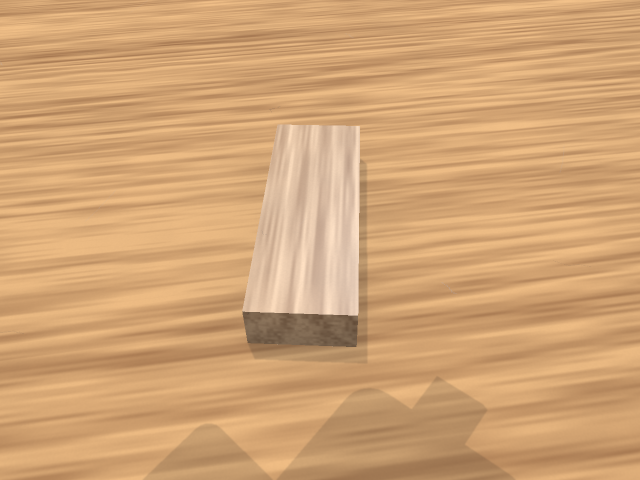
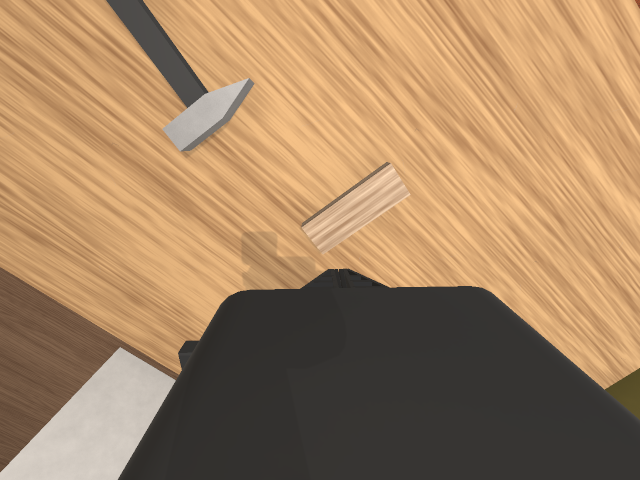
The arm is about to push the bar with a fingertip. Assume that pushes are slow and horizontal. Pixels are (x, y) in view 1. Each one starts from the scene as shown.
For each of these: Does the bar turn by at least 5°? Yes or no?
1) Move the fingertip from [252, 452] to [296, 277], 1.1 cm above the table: No
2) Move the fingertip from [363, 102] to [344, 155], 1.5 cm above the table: No
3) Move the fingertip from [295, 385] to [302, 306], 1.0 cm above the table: No
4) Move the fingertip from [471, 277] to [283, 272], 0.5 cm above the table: Yes
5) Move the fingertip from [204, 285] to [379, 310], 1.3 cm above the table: Yes
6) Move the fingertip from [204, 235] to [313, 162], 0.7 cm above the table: Yes
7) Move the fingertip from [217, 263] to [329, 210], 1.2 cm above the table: Yes
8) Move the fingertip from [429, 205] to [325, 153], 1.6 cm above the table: Yes
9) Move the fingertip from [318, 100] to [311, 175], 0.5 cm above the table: No
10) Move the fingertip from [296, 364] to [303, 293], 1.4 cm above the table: No
